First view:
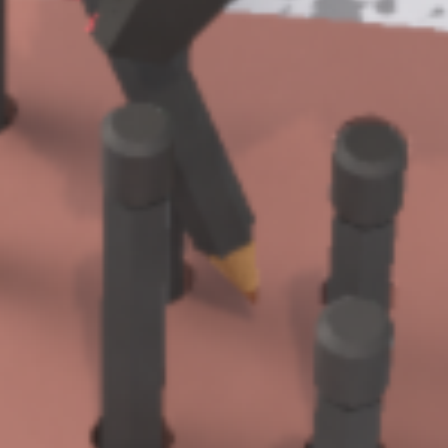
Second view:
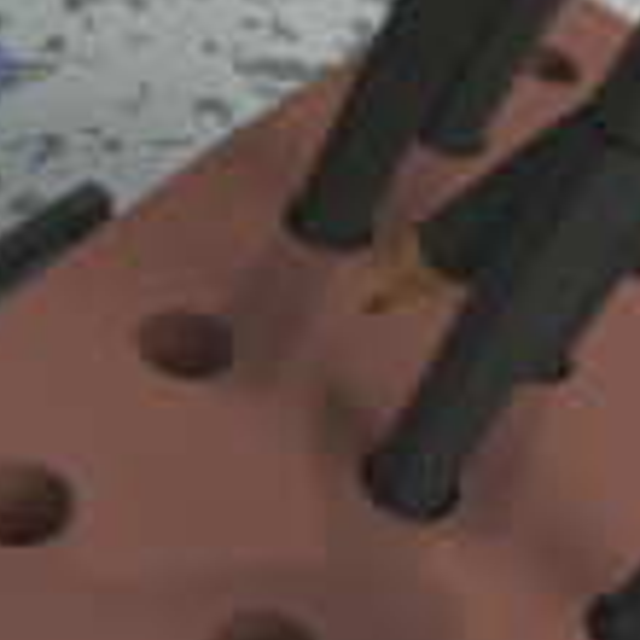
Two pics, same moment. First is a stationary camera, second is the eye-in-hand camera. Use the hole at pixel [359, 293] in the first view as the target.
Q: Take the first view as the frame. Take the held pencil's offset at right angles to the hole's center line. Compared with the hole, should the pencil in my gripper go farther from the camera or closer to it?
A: It should go farther from the camera.
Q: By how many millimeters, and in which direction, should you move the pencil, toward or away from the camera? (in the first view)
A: 7 mm away from the camera
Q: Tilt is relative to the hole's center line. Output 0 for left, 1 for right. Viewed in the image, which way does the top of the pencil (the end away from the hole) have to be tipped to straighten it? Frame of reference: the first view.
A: 1
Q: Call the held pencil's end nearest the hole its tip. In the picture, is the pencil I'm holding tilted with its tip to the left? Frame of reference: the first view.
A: No
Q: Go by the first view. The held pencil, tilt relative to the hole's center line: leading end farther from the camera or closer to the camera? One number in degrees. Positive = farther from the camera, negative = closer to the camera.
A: -0.4
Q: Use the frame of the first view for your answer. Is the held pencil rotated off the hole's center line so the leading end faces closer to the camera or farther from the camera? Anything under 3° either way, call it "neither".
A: neither
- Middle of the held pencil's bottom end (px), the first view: [255, 301]
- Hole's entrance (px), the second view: [186, 342]
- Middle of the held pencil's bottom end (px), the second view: [367, 312]
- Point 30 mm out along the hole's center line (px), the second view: [299, 64]
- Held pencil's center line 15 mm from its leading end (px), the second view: [483, 223]
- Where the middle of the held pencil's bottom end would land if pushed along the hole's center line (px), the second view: [342, 361]
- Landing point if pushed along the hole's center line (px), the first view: [253, 338]
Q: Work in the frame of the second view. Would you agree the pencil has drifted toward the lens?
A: No
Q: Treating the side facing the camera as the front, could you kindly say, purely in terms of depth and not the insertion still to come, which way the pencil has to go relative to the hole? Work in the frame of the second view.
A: Toward the front
